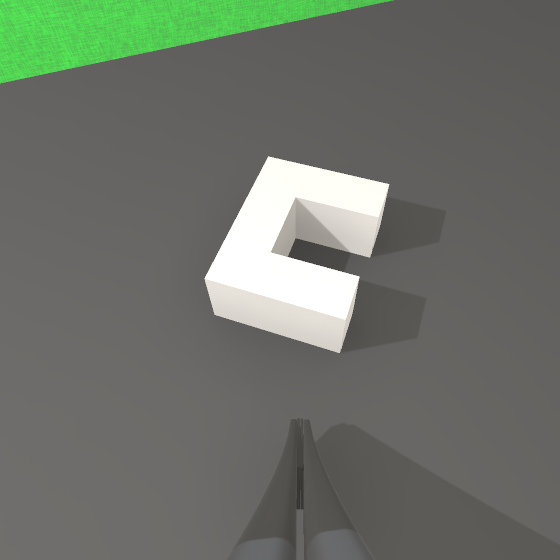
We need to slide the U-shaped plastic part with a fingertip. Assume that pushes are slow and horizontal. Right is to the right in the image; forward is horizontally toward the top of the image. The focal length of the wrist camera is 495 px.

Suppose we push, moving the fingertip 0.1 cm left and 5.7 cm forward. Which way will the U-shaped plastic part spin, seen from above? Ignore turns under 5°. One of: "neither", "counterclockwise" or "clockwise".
neither

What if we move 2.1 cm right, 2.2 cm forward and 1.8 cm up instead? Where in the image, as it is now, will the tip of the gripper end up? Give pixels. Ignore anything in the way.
(355, 362)

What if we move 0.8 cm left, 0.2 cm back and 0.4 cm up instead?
(279, 440)

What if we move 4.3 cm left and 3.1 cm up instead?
(170, 411)
